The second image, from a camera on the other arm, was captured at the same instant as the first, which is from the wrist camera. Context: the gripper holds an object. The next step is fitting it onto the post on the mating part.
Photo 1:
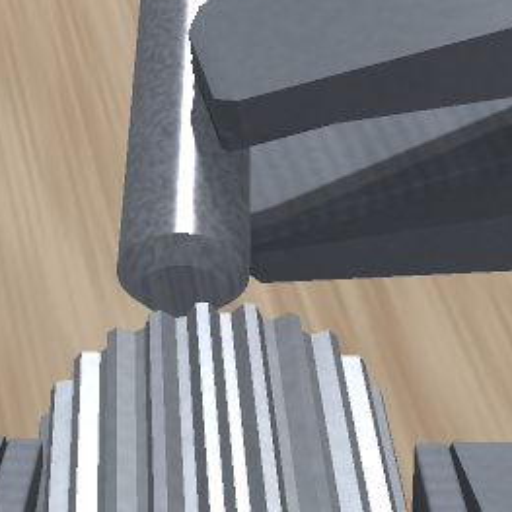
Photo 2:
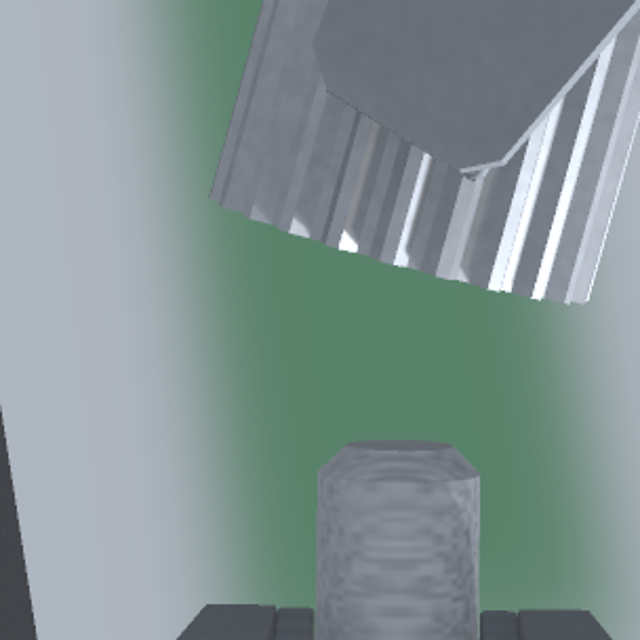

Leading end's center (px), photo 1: x=213, y=439
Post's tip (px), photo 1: x=182, y=292
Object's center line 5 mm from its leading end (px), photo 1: x=218, y=501
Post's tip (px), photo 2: x=399, y=445
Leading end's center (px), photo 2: x=398, y=246
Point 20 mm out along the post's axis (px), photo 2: x=403, y=83
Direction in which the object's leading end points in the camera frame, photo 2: [-0.27, 0.96, 0.03]
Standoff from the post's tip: 10.8 mm
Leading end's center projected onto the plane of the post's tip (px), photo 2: x=395, y=449
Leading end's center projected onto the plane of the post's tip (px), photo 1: x=217, y=292

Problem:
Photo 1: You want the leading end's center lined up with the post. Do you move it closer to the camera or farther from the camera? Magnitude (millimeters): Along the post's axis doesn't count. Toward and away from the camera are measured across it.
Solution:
Farther, 0.1 mm

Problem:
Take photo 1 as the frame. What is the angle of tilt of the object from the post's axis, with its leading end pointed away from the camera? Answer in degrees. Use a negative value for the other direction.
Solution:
15

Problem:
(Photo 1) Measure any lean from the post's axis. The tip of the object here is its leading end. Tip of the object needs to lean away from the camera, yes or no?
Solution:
No

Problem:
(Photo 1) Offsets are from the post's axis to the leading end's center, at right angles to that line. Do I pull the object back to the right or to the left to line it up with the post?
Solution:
left

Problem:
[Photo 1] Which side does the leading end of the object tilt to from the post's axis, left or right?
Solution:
Left

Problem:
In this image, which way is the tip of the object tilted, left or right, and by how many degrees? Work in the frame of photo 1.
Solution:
Left, 4 degrees

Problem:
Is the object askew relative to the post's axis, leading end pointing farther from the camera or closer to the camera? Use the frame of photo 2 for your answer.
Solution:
Farther

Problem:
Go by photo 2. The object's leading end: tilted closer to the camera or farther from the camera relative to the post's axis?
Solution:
Farther
